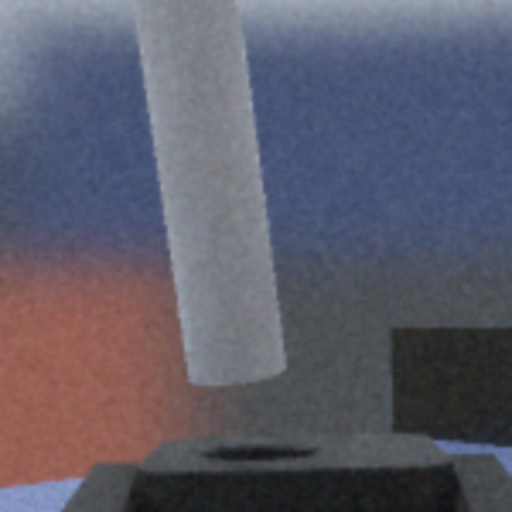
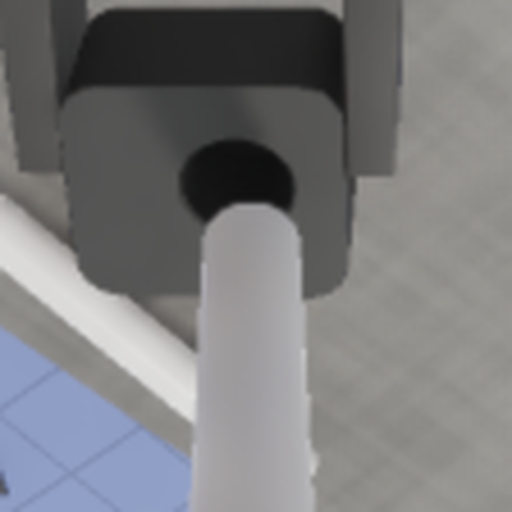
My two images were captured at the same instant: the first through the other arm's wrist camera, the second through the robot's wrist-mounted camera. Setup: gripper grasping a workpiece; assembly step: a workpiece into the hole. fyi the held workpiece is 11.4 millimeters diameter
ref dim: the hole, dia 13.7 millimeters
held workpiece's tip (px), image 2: [251, 246]
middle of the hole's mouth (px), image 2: [237, 188]
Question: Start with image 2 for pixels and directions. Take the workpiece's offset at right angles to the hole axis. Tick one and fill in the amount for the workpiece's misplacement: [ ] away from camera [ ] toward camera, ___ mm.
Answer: Away from camera, 1.4 mm
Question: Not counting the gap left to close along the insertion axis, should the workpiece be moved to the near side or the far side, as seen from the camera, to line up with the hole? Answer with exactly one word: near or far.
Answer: near
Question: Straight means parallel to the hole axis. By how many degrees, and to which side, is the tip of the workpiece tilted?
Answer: 4° to the left
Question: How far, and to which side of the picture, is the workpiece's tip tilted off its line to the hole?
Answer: 4° to the left
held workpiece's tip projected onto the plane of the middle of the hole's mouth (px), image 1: [239, 450]
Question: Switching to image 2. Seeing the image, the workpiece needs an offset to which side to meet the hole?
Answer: The left
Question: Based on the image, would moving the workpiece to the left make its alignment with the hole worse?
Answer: No
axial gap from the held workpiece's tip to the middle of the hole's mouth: 0.92 cm
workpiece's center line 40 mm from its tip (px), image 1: [188, 18]
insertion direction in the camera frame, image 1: [0.02, 1.00, 0.06]
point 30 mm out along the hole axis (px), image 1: [254, 191]
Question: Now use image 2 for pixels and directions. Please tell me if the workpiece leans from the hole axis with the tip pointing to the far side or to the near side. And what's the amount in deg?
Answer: far side, 11°
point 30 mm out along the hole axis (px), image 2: [209, 344]
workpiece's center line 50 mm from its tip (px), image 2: [251, 475]
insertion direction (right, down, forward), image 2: [0.09, -0.54, 0.83]
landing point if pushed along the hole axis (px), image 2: [258, 201]
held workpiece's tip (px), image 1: [237, 372]
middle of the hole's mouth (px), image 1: [260, 452]
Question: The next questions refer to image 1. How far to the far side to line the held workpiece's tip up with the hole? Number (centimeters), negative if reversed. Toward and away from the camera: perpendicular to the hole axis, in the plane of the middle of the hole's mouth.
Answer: -0.20
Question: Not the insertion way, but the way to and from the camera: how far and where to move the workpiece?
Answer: 2.0 mm closer to the camera
